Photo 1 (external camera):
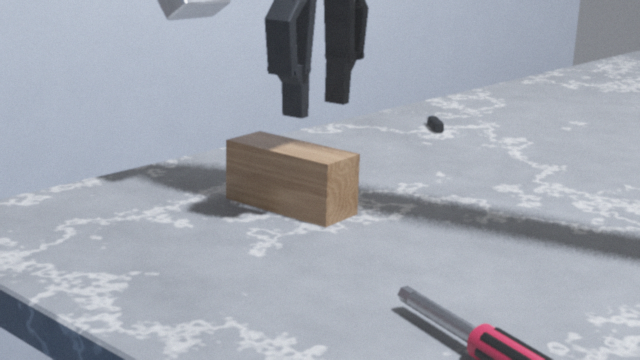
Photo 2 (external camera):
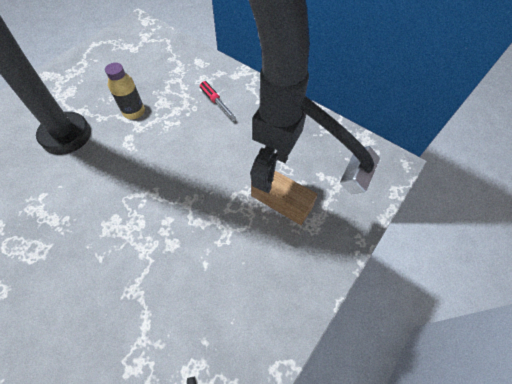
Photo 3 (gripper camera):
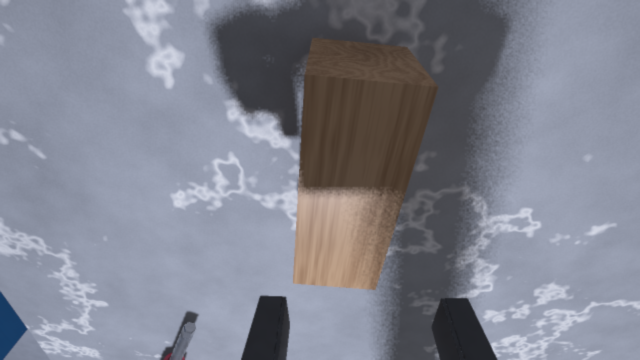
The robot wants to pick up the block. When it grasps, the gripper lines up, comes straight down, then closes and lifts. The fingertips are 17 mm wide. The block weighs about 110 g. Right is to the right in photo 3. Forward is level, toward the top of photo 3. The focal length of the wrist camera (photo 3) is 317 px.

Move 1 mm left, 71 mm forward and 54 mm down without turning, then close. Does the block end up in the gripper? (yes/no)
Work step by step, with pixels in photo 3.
Open fingertips: (290, 48) and (434, 46)
Their height above the table: 25 mm
Way in: clear.
The fingers overlap it by 23 mm from their tips.
Width at the pads: 39 mm
Once gripped, the pads press on it head-on.
Weight: about 110 g
Center of mass: (346, 172), 48 mm horizontally from the middle of where it's gripped
The pads can hold that.
Answer: yes

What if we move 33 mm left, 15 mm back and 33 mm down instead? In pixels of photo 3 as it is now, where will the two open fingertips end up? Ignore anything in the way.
(226, 260) and (335, 261)
